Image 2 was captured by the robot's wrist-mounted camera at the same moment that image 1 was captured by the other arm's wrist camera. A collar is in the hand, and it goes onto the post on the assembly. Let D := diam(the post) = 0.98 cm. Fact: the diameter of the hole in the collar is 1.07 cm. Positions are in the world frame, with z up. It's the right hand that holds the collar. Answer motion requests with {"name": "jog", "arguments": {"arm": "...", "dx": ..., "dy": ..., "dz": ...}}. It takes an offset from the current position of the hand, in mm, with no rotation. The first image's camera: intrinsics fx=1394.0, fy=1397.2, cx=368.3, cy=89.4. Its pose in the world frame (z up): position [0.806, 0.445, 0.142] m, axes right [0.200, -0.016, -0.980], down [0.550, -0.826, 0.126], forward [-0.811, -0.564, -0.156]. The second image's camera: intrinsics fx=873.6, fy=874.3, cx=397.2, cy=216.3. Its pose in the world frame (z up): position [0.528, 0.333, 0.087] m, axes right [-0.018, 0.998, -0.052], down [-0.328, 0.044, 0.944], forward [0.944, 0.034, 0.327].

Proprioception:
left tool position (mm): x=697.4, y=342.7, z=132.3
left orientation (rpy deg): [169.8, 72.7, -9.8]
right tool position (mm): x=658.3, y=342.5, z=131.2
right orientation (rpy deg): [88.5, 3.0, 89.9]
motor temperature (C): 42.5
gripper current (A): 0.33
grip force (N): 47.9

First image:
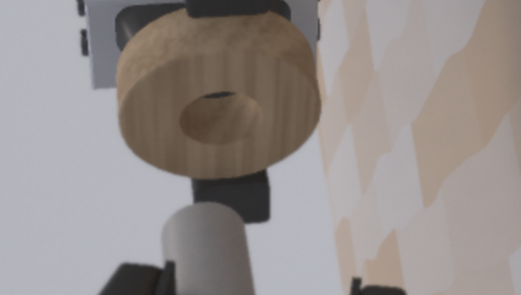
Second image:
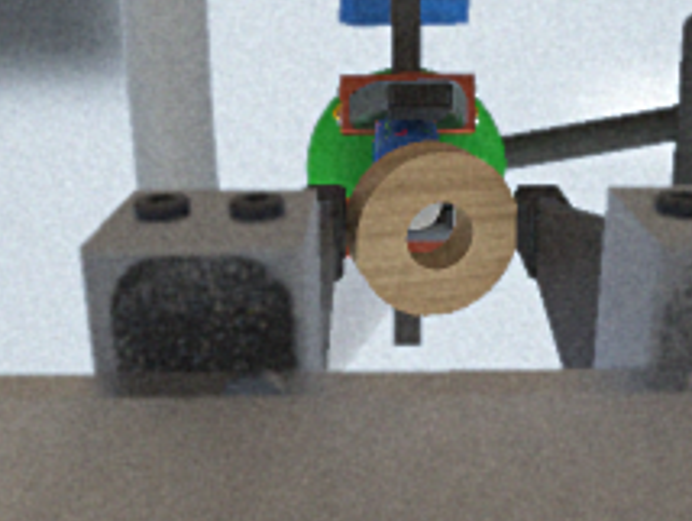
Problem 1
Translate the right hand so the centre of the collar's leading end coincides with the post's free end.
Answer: {"name": "jog", "arguments": {"arm": "right", "dx": 22.1, "dy": -0.3, "dz": 4.6}}
